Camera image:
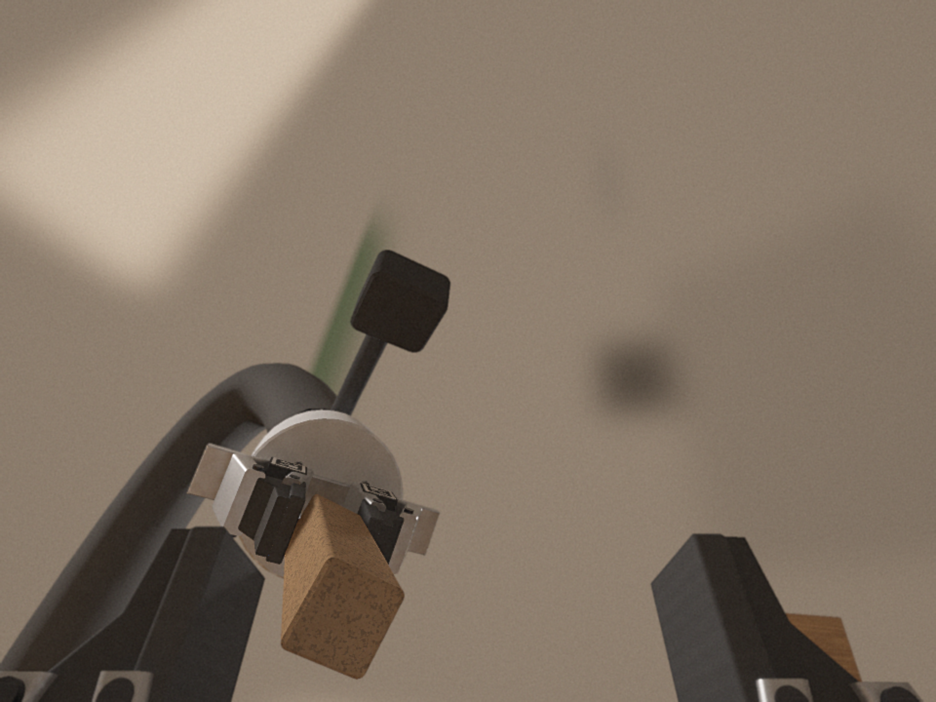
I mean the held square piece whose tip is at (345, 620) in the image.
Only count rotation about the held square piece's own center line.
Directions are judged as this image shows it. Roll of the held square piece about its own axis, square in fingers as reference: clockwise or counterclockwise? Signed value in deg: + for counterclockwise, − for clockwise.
-10.7
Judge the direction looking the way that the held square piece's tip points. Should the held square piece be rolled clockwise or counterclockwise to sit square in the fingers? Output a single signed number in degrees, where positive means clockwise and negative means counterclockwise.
+10.7
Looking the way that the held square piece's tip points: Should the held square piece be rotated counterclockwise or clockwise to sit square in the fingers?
clockwise
